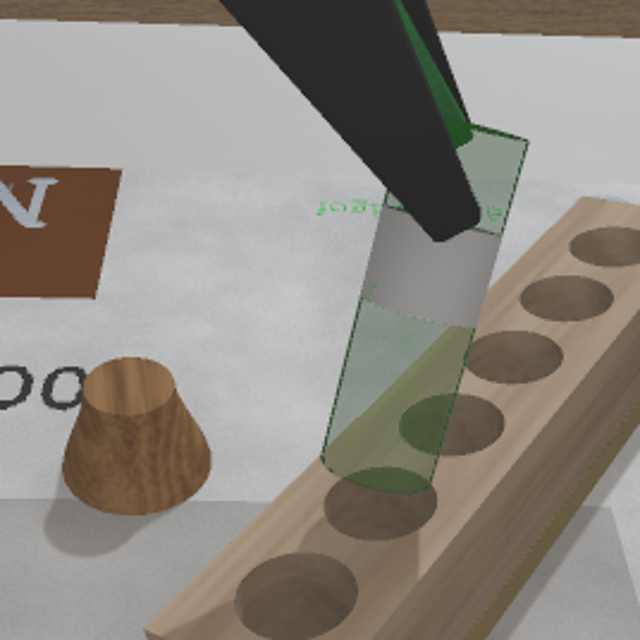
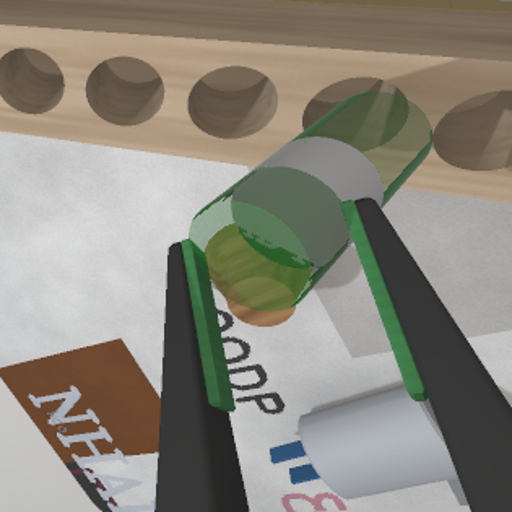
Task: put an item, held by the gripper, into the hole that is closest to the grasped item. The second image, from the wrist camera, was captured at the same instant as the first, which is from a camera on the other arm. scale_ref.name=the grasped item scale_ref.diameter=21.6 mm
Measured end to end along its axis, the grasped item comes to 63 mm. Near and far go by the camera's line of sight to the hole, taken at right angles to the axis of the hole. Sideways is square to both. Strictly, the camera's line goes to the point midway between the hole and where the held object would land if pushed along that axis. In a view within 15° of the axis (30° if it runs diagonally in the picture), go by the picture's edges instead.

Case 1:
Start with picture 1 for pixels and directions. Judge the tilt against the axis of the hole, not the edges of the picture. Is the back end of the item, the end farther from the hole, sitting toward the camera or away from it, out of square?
Away from it

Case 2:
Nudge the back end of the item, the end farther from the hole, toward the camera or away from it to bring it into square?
Toward the camera

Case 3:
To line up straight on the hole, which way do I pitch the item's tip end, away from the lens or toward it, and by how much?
Away from the lens, 22°

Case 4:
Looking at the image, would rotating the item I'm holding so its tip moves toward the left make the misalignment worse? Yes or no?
Yes

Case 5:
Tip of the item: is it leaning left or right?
Left.

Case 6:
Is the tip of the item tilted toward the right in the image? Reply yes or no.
no

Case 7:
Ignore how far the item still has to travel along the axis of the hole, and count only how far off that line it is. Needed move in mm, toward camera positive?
-3 mm

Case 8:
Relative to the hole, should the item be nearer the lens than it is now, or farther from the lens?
Farther
